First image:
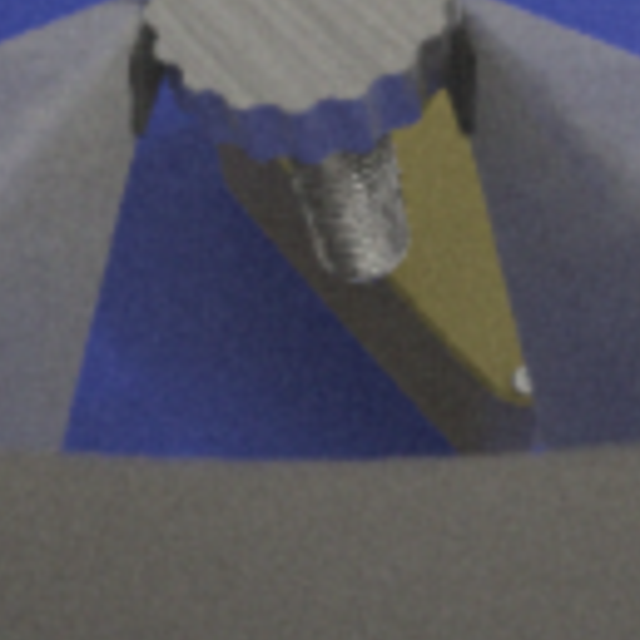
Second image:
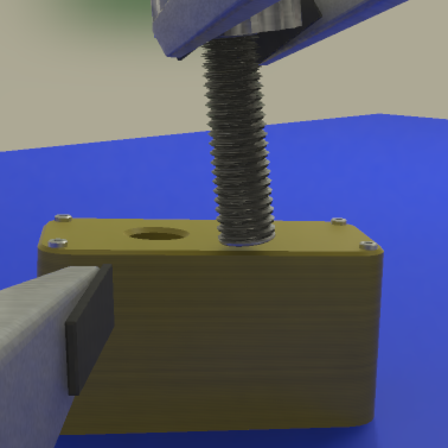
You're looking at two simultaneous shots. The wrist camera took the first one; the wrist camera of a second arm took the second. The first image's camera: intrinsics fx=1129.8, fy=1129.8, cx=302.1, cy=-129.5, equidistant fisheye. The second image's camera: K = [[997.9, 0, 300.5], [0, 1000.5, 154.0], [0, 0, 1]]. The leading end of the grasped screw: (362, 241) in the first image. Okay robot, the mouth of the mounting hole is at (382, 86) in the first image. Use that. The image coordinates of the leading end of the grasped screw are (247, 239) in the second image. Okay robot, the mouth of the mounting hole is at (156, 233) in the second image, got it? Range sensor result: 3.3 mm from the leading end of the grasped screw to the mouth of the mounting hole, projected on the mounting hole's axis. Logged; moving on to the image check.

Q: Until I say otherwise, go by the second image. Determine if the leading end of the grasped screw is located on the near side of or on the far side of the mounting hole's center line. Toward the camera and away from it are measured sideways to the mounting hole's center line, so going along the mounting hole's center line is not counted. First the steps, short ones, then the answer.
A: The second image: tip at (247, 239), mounting hole at (156, 233)
The first image: tip at (362, 241), mounting hole at (382, 86)
Let g be the gap along the axis, d the offset away from the second image's camera, and s the offset to the right in the second image
s ≈ 25.1 mm
In the second image it looks -1.1 mm out along the axis: 0.98 g + 0.2 d - 0.01 s = -1.1
In the first image it looks -2.4 mm across the axis (right is positive): 0.81 d + 0.58 s = -2.4
Solving: g = 3.4 mm, d = -20.9 mm
Answer: Near side
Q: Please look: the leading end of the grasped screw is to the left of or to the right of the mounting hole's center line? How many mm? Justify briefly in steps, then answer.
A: Tip at (247, 239), mounting hole at (156, 233)
Gap along the axis ≈ 3.3 mm
Pushed straight in, it lands at (246, 251)
Its miss has a component of 90.4 px right
Scale that way ≈ 3.61 px/mm
Offset = 90.4 / 3.61 = 25.0 mm
Answer: Right, 25.0 mm
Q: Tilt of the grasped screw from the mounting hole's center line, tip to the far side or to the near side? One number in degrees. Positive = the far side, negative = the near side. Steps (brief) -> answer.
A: If it were straight, the grasped screw would be seen about 79° from end-on
It's seen about 75° from end-on
Its tail end leans 79 - 75 = 4° to the near side, so its tip points to the far side
Answer: 4
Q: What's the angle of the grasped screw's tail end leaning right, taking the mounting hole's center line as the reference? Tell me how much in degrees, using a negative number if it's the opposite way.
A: -7
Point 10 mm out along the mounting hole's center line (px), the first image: (383, 57)
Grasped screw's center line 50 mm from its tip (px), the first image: (318, 62)
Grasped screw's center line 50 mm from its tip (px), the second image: (230, 53)
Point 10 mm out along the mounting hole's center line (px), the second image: (157, 198)
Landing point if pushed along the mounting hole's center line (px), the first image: (362, 249)
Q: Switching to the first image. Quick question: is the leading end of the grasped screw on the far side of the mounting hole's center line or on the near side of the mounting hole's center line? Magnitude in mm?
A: Near side, 32.5 mm
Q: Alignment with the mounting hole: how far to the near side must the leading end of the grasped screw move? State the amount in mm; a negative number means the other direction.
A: -32.5
